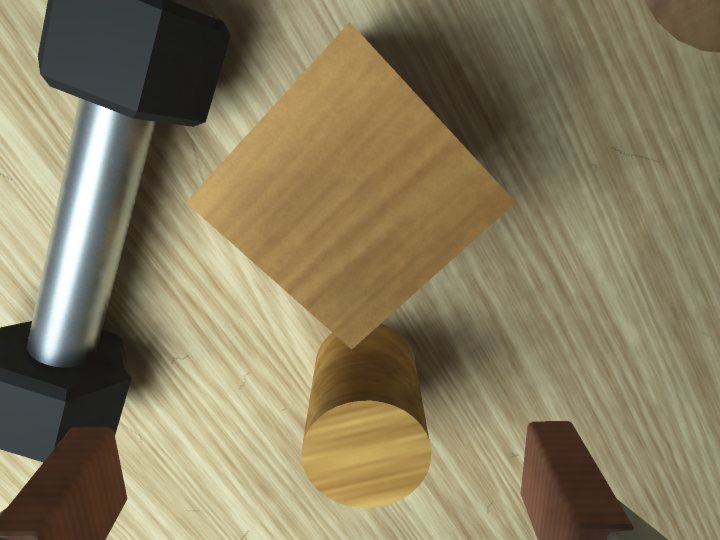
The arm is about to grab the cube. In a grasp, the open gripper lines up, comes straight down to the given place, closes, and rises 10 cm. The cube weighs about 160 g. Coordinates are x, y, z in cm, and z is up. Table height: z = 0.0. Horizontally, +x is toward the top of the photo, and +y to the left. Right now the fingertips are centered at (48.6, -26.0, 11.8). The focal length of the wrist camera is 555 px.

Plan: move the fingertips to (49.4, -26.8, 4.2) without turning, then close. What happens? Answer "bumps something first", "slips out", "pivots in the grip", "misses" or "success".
slips out

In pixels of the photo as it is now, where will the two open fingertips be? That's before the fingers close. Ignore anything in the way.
(233, 295) and (489, 291)

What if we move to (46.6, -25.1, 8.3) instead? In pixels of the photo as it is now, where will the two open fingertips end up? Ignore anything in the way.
(148, 439) and (450, 435)

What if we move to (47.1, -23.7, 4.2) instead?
(148, 356) and (394, 352)

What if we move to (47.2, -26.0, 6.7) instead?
(194, 392) and (474, 388)
